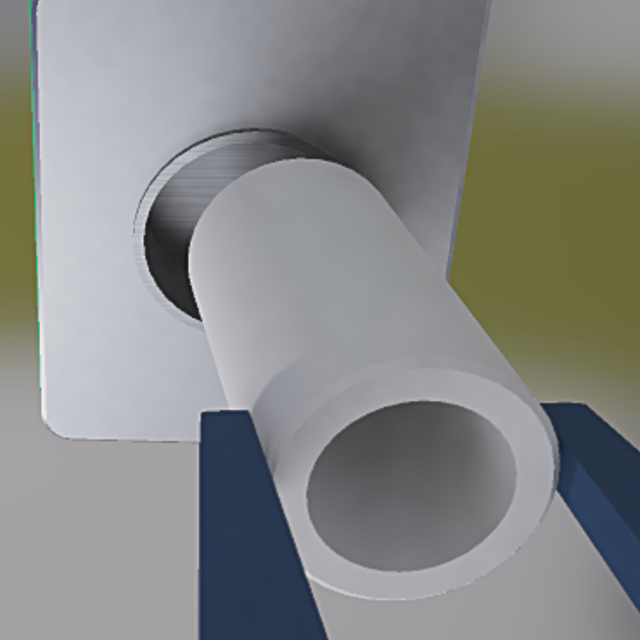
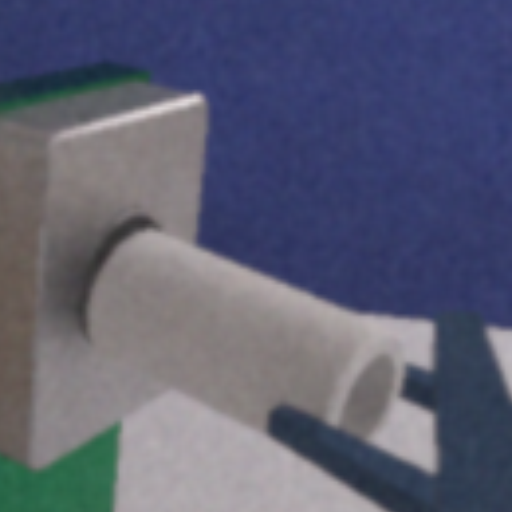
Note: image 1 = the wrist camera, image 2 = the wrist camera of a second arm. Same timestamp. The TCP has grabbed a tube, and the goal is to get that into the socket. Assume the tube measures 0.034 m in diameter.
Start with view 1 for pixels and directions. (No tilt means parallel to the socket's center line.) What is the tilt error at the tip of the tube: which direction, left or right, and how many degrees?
Left, 5.9°
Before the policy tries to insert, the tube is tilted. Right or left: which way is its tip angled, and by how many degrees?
Left, 5.9 degrees
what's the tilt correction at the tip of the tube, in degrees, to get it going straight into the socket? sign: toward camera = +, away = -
+1.5°
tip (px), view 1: (291, 256)
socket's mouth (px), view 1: (248, 239)
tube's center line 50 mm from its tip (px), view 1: (368, 406)
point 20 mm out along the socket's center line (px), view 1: (257, 293)
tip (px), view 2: (133, 293)
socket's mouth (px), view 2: (126, 279)
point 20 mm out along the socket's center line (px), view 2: (190, 300)
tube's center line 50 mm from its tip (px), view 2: (295, 368)
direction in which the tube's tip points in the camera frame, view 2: [-0.76, -0.32, 0.56]
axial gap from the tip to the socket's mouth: 7 mm
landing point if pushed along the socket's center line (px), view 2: (112, 286)
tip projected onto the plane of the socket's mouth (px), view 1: (287, 239)
